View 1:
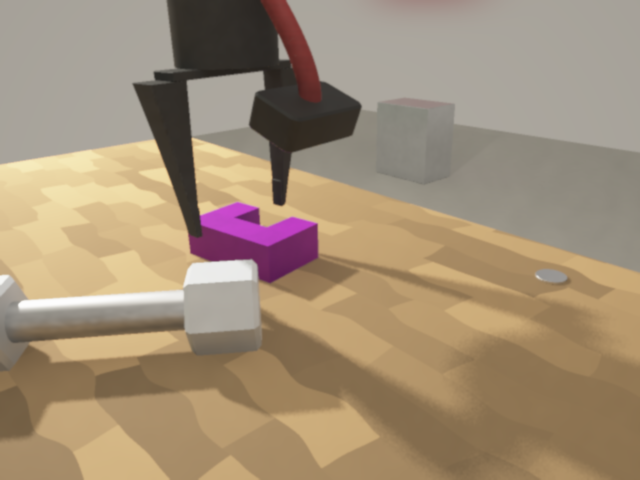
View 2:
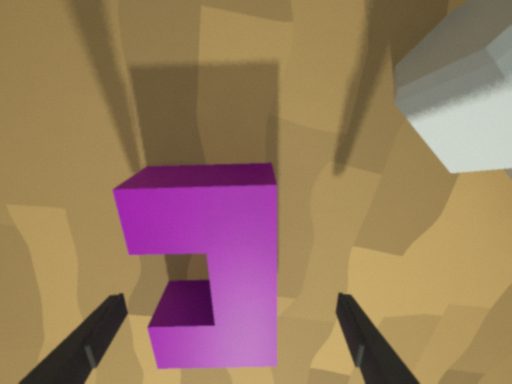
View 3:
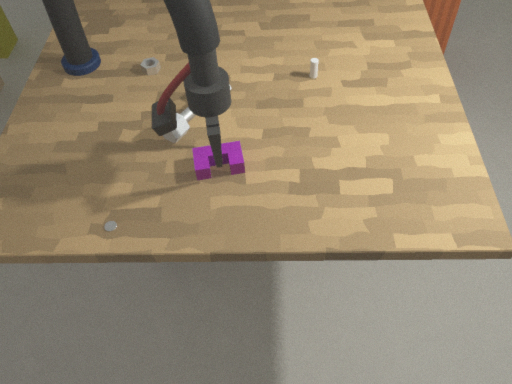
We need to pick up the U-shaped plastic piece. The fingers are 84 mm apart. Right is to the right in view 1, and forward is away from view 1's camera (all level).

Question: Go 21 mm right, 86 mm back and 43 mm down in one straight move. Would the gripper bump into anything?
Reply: Yes
